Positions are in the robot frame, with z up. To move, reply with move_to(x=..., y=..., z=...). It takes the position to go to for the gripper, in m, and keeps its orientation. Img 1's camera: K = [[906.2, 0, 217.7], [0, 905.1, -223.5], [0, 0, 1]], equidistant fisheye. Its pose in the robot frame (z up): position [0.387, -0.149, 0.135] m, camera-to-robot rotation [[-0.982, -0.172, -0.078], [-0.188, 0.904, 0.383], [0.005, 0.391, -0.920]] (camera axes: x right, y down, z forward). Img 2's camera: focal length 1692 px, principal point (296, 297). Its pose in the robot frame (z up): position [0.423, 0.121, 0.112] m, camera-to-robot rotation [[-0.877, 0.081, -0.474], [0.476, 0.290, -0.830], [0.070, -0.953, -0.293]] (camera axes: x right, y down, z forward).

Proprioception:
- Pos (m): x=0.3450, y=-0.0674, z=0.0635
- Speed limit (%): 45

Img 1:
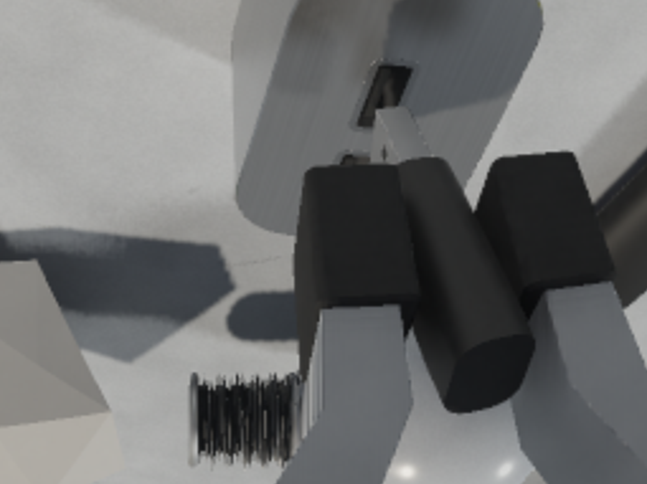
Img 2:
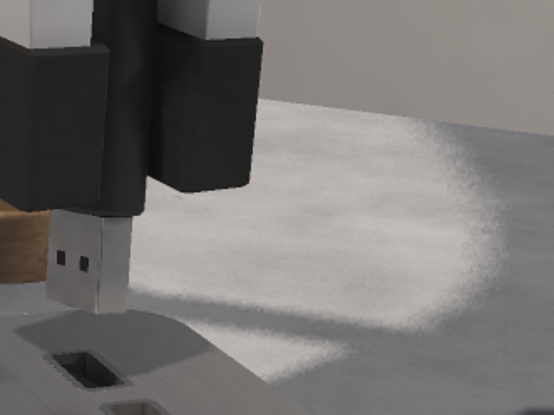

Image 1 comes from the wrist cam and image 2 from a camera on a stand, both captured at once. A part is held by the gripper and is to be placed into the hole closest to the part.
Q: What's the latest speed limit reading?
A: 45%
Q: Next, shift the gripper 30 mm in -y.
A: move_to(x=0.3450, y=-0.0974, z=0.0635)
